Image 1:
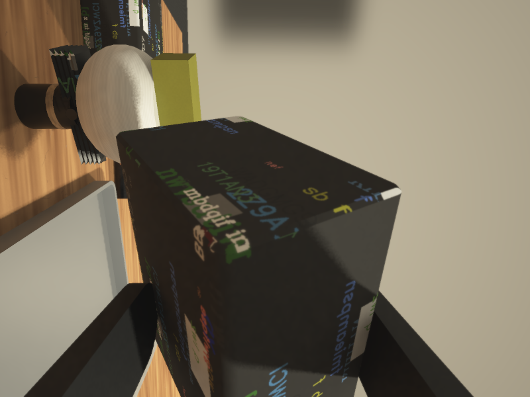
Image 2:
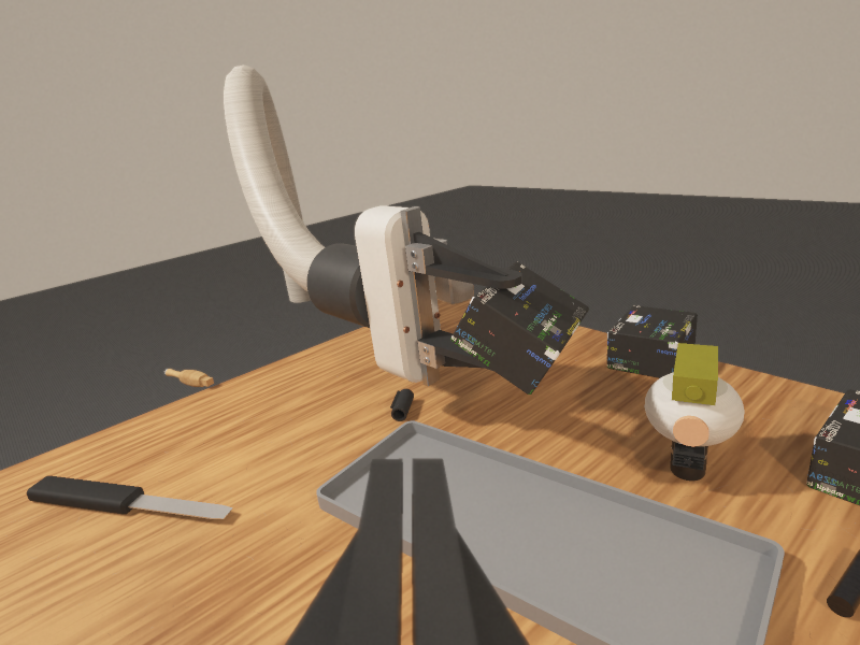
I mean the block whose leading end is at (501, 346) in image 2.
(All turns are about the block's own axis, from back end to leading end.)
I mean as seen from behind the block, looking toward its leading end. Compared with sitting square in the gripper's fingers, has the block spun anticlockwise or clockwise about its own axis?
anticlockwise
